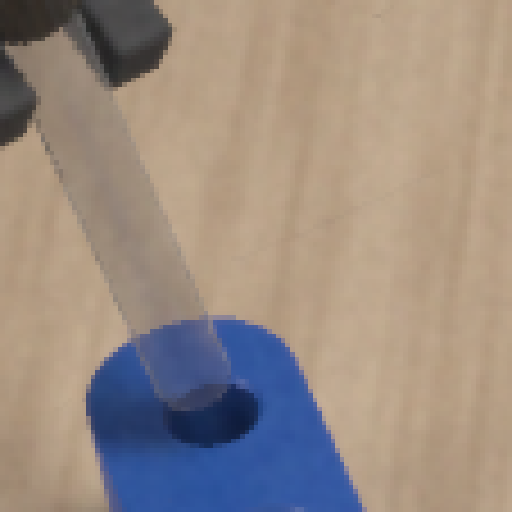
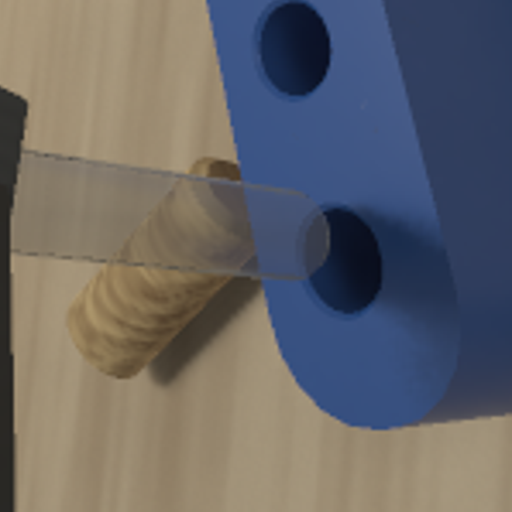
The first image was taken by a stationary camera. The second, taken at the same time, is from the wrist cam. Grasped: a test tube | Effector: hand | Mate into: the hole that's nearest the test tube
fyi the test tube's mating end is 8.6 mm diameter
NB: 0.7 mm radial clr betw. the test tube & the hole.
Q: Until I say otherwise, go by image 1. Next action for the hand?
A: Swing the test tube's rear end 8 degrees right and 5 degrees away from the camera, pivoting on its tip. Shift the test tube 1.3 mm right and 2.5 mm away from the camera. Then push it straight in.
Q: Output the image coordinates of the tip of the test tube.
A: (195, 383)
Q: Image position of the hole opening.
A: (213, 410)
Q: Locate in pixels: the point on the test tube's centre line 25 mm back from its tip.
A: (129, 235)
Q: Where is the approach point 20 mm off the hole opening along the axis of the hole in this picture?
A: (184, 280)
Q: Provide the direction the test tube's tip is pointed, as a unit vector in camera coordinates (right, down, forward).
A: [0.13, 0.61, 0.78]
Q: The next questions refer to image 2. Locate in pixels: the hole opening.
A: (337, 260)
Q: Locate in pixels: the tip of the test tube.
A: (296, 235)
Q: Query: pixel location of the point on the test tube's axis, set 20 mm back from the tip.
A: (164, 219)
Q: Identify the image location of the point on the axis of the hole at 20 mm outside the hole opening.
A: (193, 265)
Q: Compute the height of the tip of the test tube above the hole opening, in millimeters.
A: 7.1
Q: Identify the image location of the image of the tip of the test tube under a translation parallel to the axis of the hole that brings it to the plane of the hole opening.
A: (344, 234)
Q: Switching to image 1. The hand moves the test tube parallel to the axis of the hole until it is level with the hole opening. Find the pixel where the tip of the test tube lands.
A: (205, 428)
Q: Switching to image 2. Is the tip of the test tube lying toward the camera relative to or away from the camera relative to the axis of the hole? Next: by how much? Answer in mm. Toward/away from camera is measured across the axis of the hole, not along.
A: 1.3 mm toward
